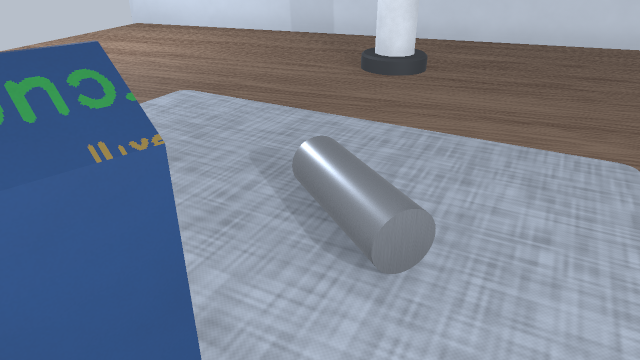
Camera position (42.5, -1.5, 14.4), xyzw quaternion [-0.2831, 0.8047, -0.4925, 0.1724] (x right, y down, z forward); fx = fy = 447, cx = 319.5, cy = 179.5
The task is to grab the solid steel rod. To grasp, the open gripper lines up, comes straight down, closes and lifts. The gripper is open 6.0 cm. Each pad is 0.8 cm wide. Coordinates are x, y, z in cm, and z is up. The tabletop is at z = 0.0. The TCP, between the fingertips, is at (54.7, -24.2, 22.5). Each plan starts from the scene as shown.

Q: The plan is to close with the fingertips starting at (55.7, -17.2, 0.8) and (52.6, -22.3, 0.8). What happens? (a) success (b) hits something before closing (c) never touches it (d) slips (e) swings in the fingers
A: a

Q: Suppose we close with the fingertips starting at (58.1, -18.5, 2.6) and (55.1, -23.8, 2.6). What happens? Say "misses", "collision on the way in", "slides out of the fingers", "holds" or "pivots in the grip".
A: slides out of the fingers

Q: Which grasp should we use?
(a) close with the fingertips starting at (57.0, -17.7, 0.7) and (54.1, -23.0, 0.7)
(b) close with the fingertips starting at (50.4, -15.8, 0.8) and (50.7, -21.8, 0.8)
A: (a)

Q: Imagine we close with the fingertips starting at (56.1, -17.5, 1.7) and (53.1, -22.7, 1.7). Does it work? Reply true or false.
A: true

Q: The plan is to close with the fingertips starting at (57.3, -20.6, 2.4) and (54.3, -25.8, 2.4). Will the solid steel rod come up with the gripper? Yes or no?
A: No

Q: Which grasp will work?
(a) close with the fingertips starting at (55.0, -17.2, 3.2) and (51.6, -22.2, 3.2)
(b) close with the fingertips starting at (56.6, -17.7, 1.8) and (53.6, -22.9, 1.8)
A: (b)

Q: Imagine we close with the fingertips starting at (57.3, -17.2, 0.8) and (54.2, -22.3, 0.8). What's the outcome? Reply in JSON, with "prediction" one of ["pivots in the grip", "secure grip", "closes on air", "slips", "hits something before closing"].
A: {"prediction": "secure grip"}

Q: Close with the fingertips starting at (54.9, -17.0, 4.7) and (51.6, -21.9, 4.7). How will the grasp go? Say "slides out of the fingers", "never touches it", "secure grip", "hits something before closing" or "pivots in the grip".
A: never touches it

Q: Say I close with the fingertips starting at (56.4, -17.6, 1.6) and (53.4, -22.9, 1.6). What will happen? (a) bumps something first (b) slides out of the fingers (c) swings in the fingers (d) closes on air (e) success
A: e
